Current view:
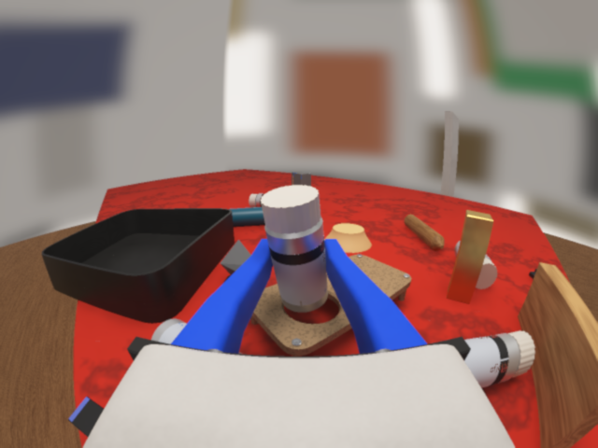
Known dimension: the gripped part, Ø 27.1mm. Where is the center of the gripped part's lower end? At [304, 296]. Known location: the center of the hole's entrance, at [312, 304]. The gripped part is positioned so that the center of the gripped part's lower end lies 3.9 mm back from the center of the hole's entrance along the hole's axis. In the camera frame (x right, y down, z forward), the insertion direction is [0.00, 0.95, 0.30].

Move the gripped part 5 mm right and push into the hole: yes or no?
No. Tilt the gripped part's upper end 6.3 degrees right and 11.1 degrees to the far side, pivoting on its bottom. Then make that move, and slide it straight in.
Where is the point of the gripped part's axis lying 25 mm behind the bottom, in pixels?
[299, 263]
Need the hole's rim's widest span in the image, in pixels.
57
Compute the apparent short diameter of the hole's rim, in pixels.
34
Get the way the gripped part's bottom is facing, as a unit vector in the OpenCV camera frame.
[0.12, 0.87, 0.47]
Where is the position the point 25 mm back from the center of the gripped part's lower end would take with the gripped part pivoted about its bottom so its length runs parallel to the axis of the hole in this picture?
[305, 258]
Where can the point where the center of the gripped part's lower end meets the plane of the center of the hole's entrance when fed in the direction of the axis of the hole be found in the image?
[304, 302]
